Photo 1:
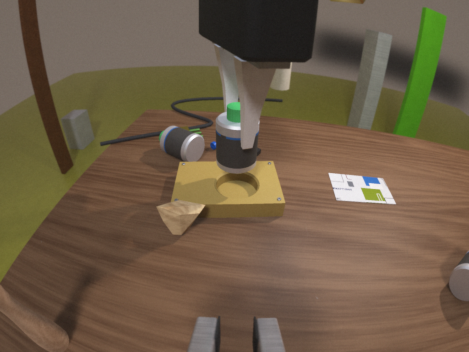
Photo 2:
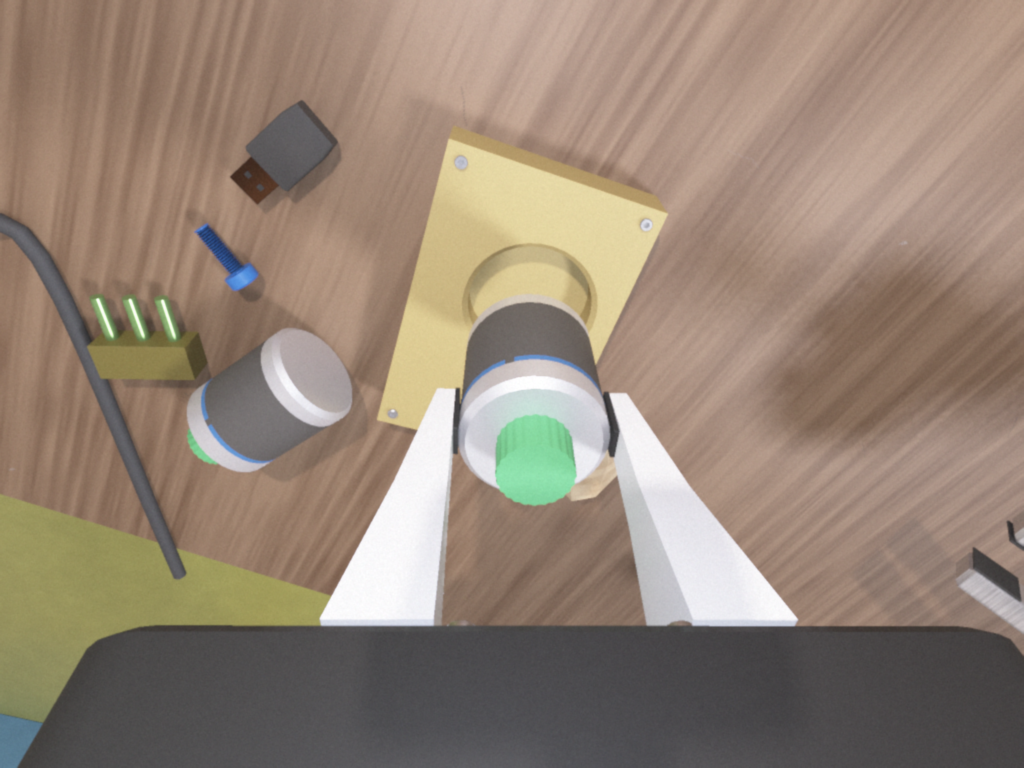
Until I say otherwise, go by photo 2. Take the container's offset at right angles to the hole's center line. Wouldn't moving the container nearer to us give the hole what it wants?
Yes
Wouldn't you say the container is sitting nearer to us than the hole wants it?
No
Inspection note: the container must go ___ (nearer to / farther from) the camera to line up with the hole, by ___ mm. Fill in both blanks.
Nearer to, 1.0 mm
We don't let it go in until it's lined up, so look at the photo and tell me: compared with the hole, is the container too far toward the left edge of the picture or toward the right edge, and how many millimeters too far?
Toward the left edge, 1.3 mm
